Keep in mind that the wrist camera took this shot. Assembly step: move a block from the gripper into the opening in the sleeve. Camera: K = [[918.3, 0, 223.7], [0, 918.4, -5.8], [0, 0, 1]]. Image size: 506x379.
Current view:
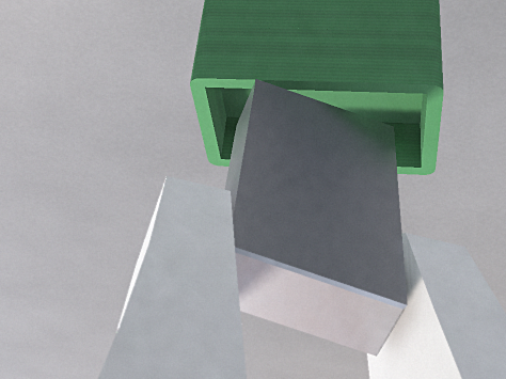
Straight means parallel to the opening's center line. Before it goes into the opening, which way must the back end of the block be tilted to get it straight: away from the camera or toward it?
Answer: The back end must be tilted 21.8° away from the camera.

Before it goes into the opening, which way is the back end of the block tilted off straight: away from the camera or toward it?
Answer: The back end is tilted 21.8° toward the camera.

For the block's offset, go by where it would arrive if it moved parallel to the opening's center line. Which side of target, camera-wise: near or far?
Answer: Near.

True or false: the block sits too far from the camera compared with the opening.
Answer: False

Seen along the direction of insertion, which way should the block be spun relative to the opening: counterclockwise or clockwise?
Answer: It should be spun counterclockwise.
